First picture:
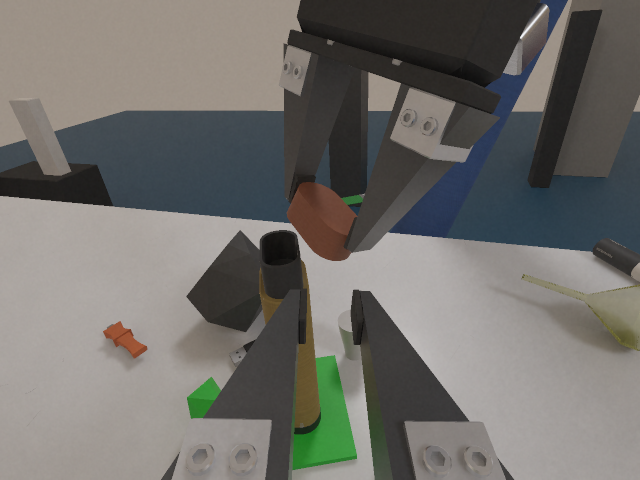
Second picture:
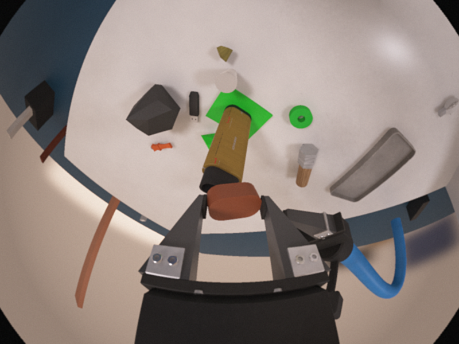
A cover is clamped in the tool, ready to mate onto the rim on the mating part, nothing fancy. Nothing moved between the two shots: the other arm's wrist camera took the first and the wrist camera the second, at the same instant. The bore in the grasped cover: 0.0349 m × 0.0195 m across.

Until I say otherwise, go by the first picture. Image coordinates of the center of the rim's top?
[279, 247]
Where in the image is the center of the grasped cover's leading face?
[317, 232]
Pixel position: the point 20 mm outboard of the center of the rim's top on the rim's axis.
[274, 210]
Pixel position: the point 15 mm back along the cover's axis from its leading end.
[331, 207]
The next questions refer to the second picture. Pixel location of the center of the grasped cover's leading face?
[231, 194]
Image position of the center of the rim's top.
[217, 192]
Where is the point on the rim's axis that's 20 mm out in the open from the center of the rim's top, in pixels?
[212, 213]
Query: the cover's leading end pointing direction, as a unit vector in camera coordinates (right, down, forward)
[-0.20, -0.54, 0.82]
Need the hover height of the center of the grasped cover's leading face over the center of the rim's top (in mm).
8.1 mm
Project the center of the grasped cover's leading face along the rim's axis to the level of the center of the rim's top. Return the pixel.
[233, 186]
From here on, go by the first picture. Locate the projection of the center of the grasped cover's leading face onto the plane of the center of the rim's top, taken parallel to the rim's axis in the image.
[318, 247]
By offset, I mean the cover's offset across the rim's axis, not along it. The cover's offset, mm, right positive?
18.9 mm
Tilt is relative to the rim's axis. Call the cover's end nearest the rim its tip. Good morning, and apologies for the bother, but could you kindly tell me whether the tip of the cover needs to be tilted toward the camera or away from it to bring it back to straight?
Toward
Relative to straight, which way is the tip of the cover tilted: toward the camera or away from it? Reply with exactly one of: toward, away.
away
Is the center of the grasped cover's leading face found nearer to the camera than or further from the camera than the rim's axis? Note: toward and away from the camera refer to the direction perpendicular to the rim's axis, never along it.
nearer
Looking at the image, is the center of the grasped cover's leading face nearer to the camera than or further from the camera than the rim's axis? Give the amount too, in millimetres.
nearer, 3.3 mm
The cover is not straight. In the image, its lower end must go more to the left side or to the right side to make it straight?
right
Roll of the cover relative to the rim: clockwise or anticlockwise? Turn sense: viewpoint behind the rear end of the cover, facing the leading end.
anticlockwise
